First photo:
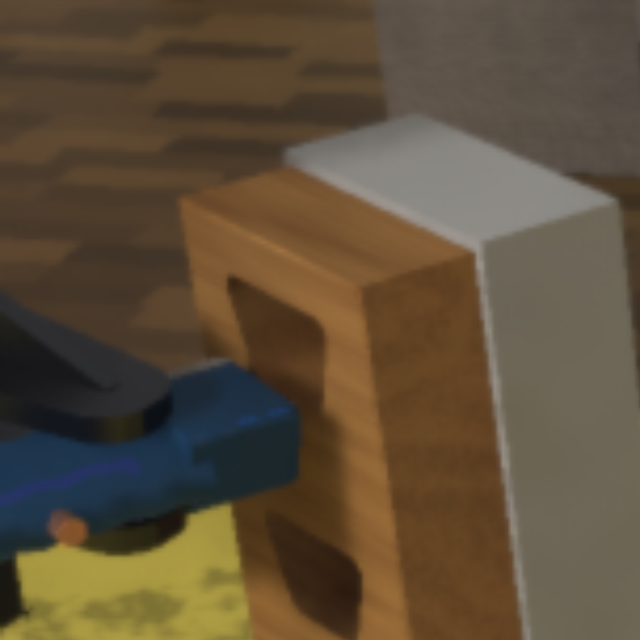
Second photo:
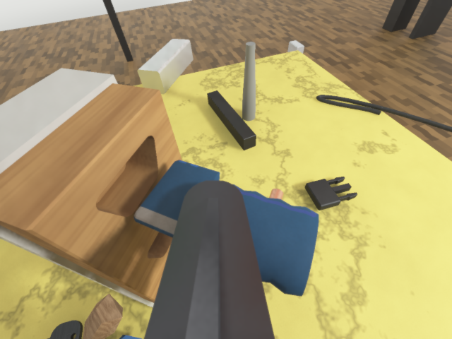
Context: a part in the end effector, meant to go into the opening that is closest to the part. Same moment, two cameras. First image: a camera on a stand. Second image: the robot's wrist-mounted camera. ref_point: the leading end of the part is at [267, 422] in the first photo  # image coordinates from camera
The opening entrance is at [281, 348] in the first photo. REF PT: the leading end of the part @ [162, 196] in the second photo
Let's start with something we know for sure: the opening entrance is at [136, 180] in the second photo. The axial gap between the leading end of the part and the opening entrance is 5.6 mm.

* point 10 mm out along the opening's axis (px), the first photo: [226, 365]
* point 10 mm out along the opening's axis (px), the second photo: [161, 187]
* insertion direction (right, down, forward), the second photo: [-0.94, -0.21, 0.25]
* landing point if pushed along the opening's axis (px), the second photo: [150, 192]
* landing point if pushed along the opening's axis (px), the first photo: [297, 413]
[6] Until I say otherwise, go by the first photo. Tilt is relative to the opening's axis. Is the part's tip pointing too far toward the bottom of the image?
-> Yes
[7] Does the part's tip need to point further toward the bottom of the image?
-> No
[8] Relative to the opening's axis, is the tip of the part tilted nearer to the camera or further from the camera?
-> nearer
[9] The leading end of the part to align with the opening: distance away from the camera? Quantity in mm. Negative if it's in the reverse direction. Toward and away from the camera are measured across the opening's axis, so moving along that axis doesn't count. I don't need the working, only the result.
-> -2.8
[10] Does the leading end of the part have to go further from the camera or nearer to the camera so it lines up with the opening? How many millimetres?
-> 2.8 mm nearer
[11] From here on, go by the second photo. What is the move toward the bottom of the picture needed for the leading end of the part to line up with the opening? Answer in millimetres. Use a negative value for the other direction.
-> -3.1
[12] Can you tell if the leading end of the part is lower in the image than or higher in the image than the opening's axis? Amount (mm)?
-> 3.1 mm lower
